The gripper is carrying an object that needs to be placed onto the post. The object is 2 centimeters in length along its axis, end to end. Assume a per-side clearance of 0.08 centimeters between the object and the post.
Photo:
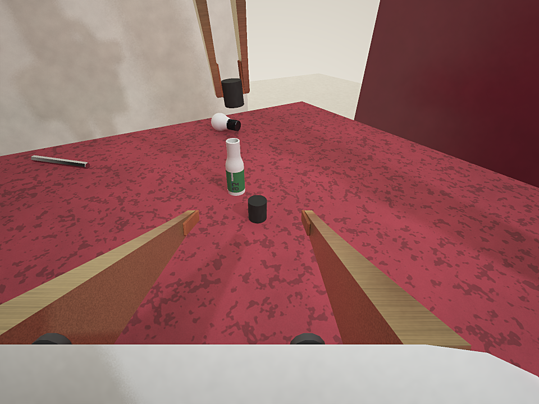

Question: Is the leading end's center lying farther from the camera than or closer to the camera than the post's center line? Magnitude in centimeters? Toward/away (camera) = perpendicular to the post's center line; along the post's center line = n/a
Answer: Unclear from this view: probably between 0.00 cm and 1.00 cm farther. I'd look again from closer, or from another side.

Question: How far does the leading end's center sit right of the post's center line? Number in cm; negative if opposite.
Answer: 0.40

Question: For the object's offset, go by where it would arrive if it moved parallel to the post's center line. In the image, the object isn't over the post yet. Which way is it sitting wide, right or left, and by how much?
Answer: Right, 4.0 mm

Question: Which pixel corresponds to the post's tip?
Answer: x=232, y=140

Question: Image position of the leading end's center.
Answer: x=234, y=105

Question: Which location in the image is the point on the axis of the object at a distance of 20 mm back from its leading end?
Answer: x=231, y=81

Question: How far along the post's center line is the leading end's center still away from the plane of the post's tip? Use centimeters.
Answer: 3.13 cm

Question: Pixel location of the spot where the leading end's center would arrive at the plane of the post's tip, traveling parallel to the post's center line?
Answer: x=236, y=138

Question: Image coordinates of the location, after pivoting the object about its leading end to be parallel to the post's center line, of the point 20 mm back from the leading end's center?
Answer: x=233, y=80
